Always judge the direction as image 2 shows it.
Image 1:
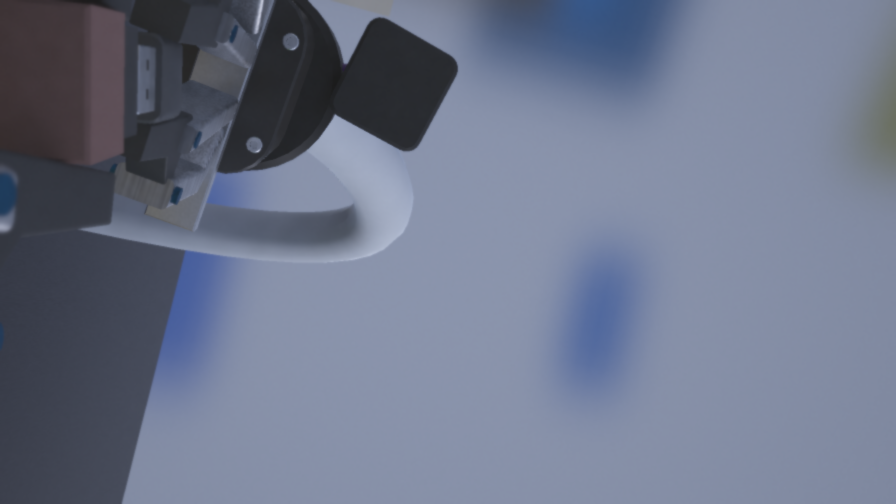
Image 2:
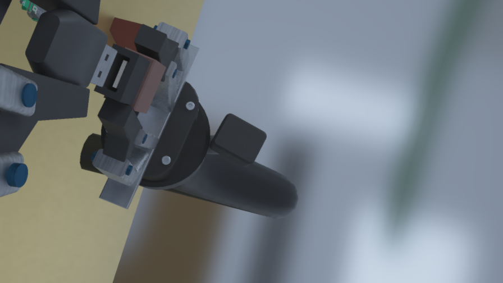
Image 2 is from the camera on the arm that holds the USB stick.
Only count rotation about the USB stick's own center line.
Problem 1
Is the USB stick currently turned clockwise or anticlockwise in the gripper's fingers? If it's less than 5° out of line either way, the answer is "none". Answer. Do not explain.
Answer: clockwise

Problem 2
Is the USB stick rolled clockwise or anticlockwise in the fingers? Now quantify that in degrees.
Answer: clockwise, 16°
